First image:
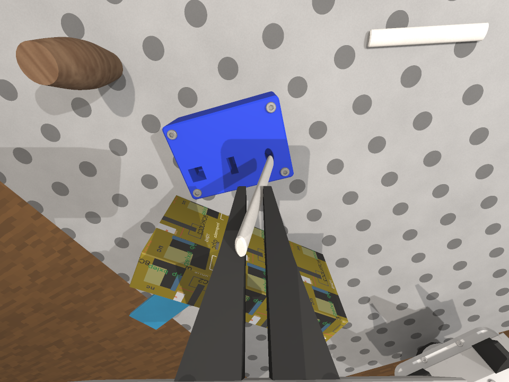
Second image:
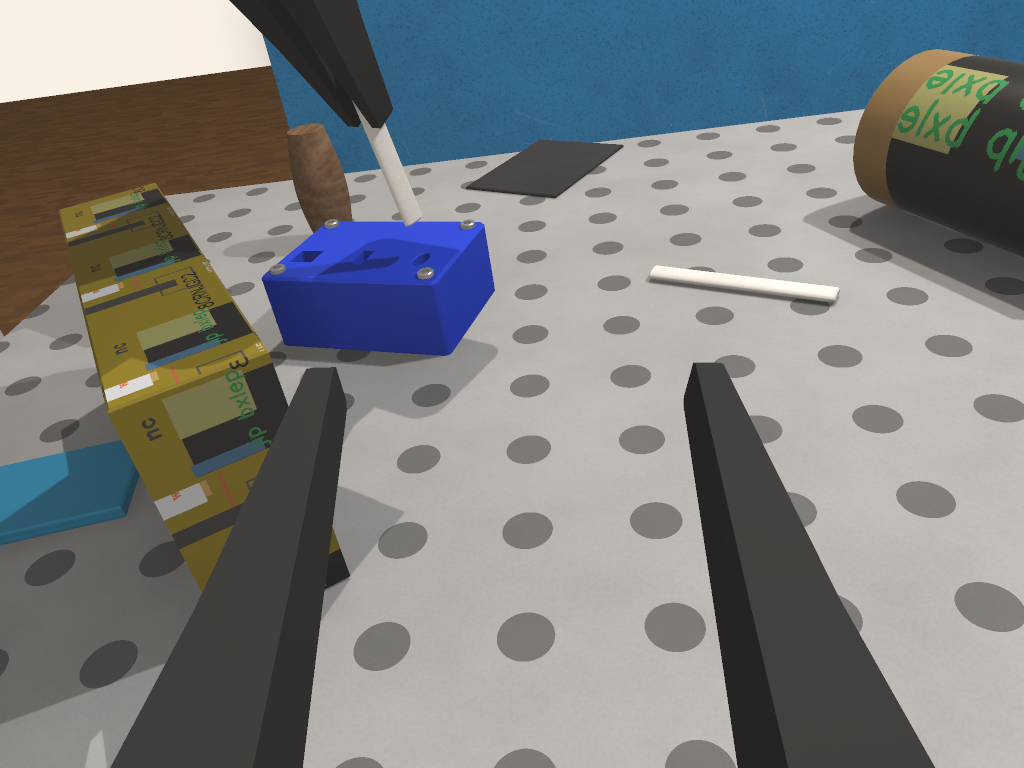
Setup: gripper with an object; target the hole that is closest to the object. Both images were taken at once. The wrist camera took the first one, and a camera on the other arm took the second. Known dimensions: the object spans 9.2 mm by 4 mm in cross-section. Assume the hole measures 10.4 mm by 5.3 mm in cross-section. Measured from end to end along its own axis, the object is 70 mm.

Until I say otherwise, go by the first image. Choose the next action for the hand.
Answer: Swing the object's back end 11.9 deg right, pivoting on its tip. Turn it 14.1 deg counterclockwise, as seen from its back end. Shift the object 1.2 mm to the far side. Then slide it straight in.
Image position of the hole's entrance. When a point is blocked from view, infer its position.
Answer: (269, 156)
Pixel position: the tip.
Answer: (270, 162)
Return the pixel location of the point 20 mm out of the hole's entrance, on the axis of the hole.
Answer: (271, 168)
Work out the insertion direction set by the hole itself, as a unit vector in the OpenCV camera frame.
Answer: [-0.01, -0.47, 0.88]
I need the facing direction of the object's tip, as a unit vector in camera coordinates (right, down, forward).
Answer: [0.19, -0.50, 0.84]
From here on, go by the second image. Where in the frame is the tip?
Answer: (414, 221)
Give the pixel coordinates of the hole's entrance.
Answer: (420, 258)
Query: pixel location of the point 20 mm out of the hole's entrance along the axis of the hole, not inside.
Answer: (409, 207)
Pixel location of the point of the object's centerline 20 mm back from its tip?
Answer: (392, 168)
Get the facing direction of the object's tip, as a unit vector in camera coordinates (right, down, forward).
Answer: [0.32, 0.82, 0.47]
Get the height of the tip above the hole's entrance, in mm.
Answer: 13.9 mm
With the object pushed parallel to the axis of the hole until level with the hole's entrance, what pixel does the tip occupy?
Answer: (422, 257)
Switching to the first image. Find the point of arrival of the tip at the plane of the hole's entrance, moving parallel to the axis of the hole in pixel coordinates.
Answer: (268, 154)
